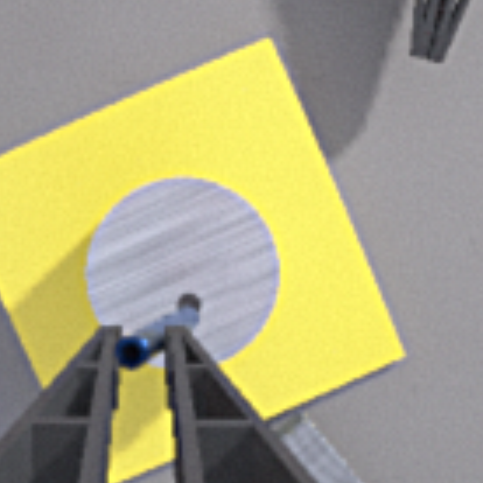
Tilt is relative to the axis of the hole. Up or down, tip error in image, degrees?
Down 2°
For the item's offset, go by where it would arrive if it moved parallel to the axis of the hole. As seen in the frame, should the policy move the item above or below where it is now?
Above
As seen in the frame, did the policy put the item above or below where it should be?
Below
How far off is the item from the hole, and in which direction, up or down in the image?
1.5 mm down
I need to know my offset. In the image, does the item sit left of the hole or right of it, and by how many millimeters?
Left of it, 1.5 mm
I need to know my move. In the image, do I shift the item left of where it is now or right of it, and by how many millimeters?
Right of it, 1.5 mm
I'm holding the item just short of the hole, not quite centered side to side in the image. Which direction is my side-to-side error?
Leftward.
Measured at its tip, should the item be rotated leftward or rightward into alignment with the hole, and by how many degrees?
Leftward, 10°
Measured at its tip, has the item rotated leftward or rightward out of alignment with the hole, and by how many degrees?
Rightward, 10°
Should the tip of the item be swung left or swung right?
It should be swung left.
